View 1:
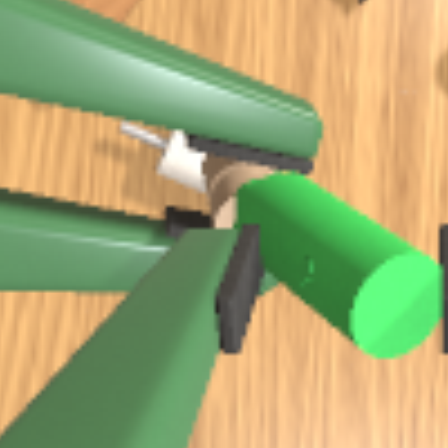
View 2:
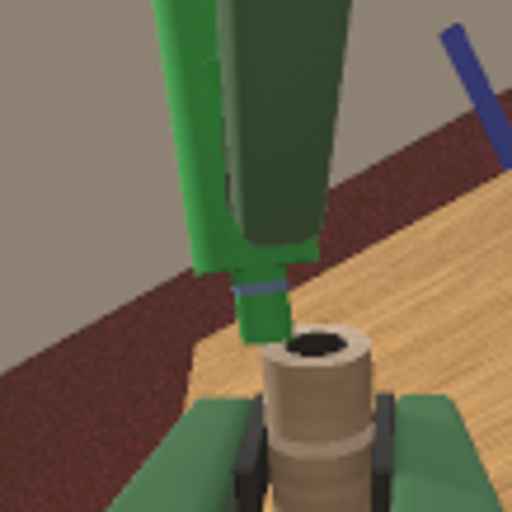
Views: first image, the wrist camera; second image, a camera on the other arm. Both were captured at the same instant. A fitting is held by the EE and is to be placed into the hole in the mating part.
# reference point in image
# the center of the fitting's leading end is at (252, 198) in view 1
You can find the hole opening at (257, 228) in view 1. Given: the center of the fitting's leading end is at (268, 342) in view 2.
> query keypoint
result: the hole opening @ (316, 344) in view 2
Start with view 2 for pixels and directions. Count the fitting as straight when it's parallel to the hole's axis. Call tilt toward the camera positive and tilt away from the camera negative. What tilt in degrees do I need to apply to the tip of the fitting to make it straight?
-20°
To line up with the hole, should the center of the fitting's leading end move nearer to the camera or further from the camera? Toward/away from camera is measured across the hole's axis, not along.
further
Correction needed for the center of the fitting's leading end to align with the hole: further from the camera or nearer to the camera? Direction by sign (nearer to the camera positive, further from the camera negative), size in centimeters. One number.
-0.14
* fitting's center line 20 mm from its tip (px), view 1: (329, 254)
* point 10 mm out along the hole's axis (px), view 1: (266, 261)
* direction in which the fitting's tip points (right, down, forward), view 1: [-0.59, -0.38, 0.71]
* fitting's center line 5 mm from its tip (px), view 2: (261, 292)
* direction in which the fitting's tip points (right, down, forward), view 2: [0.12, 0.98, 0.16]
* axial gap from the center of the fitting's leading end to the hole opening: 0.10 cm
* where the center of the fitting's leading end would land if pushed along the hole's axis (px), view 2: (269, 351)
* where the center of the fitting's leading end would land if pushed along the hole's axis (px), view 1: (251, 195)
